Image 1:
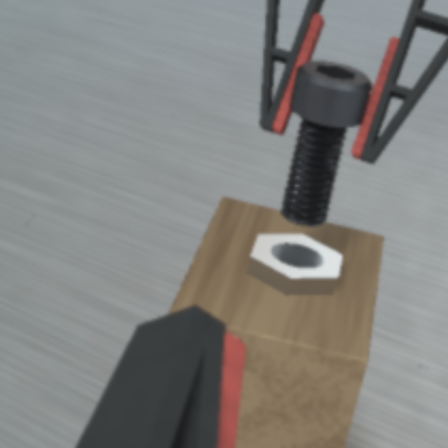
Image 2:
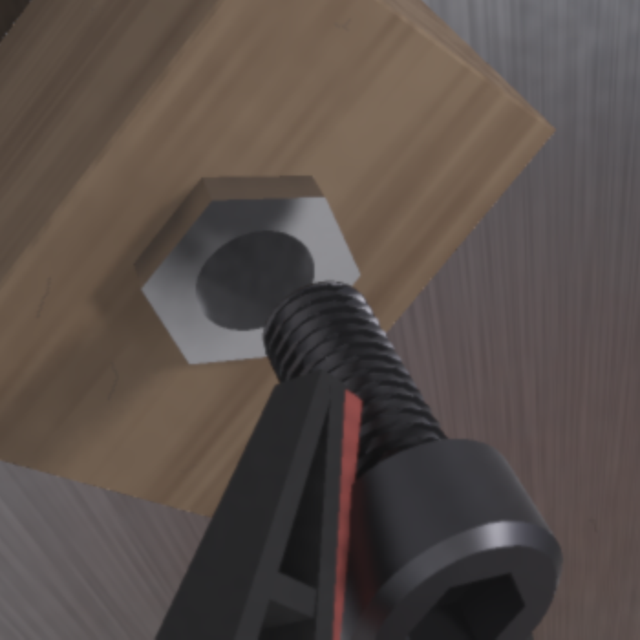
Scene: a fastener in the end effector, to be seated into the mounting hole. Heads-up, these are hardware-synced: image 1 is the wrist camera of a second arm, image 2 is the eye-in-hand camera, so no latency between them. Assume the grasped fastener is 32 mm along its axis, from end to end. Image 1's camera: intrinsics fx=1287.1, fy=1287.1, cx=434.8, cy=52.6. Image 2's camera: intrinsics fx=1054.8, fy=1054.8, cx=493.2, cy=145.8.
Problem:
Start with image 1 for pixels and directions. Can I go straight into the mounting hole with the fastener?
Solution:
No. Shift the fastener 0.0008 m right and 0.0032 m away from the camera. Then slide it straight in.
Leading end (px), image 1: [303, 216]
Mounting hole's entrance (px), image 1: [297, 255]
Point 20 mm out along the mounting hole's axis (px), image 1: [319, 169]
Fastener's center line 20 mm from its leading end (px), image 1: [323, 127]
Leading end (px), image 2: [315, 323]
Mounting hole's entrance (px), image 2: [256, 281]
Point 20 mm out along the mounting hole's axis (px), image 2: [319, 421]
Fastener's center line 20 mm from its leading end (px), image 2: [399, 488]
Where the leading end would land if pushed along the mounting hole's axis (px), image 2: [283, 259]
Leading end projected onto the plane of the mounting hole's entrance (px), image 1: [292, 261]
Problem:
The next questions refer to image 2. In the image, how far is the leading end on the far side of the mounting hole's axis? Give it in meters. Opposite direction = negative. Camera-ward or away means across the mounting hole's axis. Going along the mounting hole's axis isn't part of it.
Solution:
-0.0010
